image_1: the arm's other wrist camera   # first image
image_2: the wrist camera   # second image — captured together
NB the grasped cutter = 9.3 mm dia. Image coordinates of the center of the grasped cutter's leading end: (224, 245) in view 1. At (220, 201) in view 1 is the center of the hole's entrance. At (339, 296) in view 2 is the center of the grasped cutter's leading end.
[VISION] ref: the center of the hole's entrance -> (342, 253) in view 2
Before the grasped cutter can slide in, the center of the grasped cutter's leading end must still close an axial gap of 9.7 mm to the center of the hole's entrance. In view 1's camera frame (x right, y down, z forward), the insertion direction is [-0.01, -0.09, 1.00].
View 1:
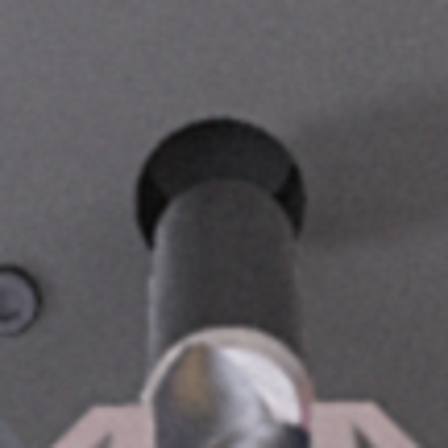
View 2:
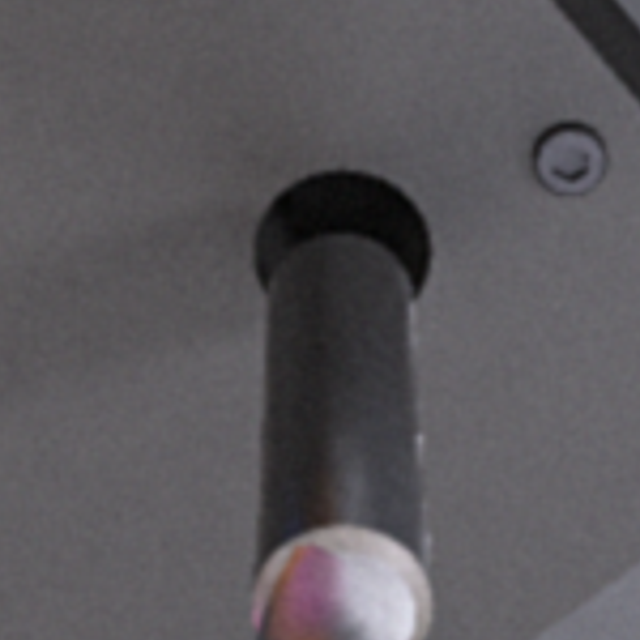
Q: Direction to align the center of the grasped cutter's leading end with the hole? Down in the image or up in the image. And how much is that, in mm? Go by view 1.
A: Up, 1.0 mm
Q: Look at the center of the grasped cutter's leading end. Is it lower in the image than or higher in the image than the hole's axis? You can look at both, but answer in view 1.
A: Lower
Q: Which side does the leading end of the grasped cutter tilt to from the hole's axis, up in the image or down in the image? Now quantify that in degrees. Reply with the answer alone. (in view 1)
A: 0 deg
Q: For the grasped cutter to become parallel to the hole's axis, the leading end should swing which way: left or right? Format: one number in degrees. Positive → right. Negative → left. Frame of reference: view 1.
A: 0
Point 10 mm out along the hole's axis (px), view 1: (220, 232)
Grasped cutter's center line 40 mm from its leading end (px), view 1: (229, 406)
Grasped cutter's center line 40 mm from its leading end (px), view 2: (342, 596)
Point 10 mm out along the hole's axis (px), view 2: (343, 312)
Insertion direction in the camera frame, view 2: [-0.01, -0.33, 0.94]
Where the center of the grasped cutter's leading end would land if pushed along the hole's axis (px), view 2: (338, 240)
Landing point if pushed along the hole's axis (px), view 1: (224, 215)
